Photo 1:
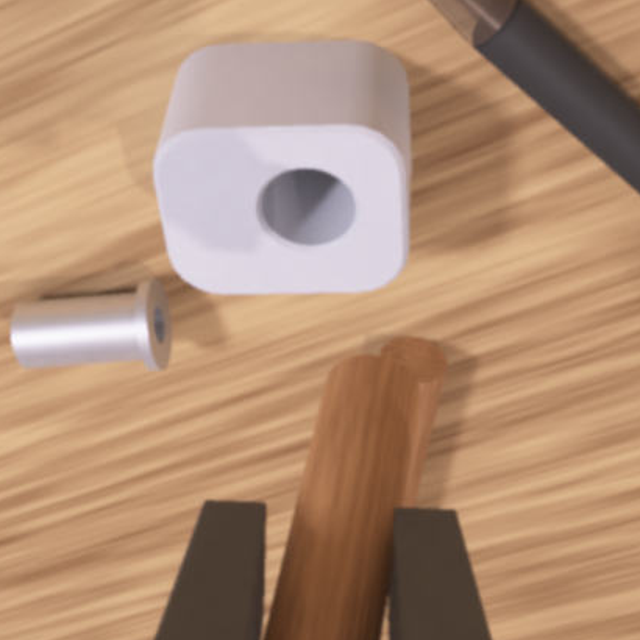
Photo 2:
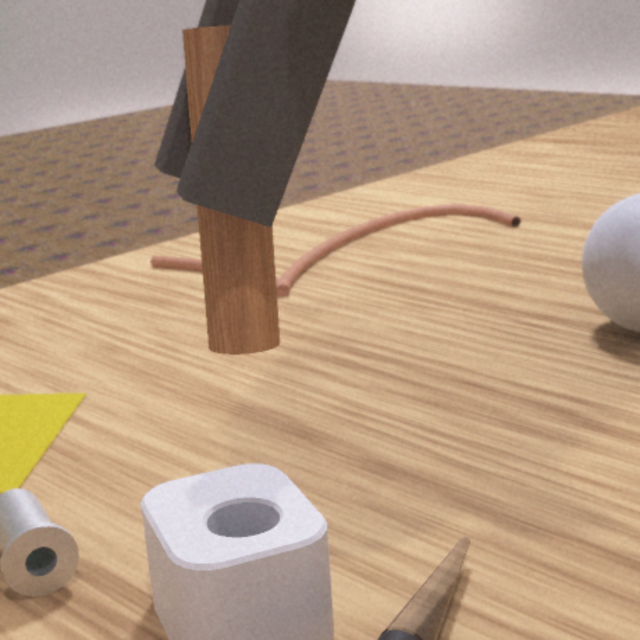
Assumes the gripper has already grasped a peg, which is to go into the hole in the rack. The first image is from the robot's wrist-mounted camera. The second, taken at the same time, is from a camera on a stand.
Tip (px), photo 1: [372, 391]
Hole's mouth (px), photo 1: [308, 210]
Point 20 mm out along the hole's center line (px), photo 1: [298, 295]
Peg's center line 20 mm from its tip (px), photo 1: [350, 501]
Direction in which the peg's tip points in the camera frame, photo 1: [0.15, -0.66, 0.74]
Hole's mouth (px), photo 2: [242, 516]
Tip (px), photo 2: [244, 345]
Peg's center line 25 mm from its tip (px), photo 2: [233, 203]
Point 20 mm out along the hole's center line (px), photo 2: [234, 424]
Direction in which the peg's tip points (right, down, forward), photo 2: [0.06, 0.97, 0.23]
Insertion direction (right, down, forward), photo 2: [0.07, 0.94, 0.33]
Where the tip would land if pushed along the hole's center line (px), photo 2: [262, 543]
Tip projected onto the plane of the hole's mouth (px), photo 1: [382, 209]

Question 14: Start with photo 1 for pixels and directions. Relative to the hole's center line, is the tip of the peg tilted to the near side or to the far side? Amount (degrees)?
1.7° to the far side

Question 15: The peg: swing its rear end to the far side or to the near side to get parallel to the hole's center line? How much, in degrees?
1.7° to the far side

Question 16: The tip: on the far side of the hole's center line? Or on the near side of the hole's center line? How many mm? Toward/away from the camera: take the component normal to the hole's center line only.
1.4 mm to the near side

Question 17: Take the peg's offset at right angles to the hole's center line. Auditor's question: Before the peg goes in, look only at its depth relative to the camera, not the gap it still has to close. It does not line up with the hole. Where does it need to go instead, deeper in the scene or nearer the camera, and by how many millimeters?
Deeper in the scene, 1.4 mm

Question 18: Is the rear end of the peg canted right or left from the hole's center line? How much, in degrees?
5.7° left

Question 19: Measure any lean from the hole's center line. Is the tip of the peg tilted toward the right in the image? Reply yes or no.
yes

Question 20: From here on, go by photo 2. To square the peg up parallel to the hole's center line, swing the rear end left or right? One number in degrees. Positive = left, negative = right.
0.8
